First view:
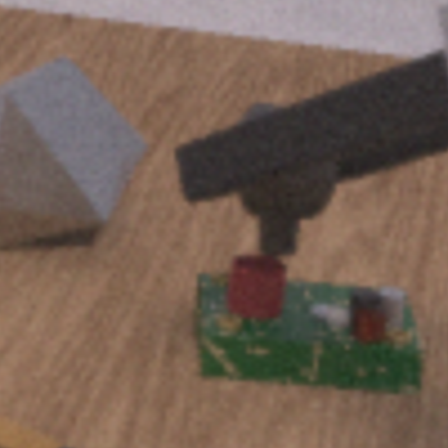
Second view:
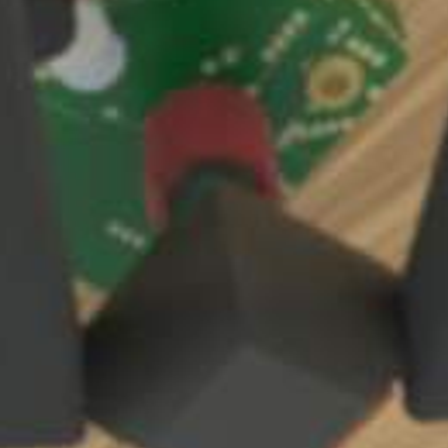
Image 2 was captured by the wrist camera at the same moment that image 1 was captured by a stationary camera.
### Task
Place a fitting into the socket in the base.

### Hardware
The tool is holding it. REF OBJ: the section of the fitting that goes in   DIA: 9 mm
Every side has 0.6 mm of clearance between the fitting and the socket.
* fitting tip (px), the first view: (276, 250)
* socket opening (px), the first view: (259, 262)
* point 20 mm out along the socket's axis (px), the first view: (270, 176)
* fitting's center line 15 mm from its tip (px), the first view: (281, 185)
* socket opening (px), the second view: (215, 205)
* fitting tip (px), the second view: (210, 196)
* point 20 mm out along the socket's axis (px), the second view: (234, 341)
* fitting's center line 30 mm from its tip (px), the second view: (257, 420)
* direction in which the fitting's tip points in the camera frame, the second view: [-0.06, -0.75, 0.65]
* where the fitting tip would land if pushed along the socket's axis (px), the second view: (206, 169)
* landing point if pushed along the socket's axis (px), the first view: (274, 268)
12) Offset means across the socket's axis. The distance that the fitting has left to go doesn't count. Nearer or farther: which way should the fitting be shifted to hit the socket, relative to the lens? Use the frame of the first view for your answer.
Farther
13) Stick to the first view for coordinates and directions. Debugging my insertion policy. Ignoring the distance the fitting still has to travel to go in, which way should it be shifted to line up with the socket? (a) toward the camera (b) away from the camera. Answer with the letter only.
b
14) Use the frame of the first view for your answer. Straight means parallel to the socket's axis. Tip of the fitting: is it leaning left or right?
Right.
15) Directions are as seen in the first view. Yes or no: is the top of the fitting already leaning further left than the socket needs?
yes
